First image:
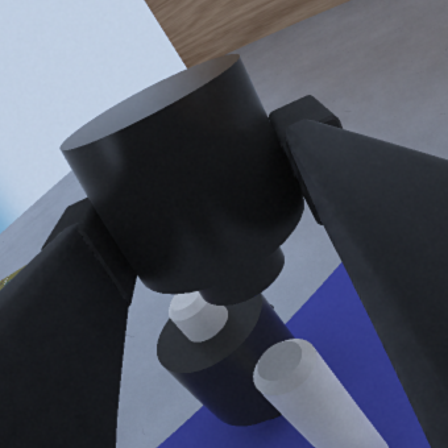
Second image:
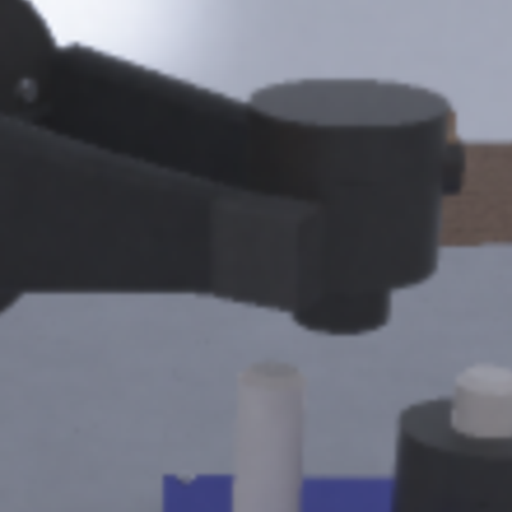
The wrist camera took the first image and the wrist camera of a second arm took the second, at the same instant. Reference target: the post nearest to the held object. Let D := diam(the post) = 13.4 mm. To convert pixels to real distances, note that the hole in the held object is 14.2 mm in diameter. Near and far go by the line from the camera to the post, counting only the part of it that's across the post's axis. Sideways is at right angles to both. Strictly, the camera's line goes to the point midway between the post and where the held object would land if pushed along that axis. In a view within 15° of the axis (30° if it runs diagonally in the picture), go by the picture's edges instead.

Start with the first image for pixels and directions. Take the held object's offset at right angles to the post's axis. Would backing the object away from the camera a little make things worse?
Yes

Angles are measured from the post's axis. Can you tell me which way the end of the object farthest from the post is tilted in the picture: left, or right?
Right

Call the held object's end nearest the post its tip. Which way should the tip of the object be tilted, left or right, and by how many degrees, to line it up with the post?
Right, 6 degrees
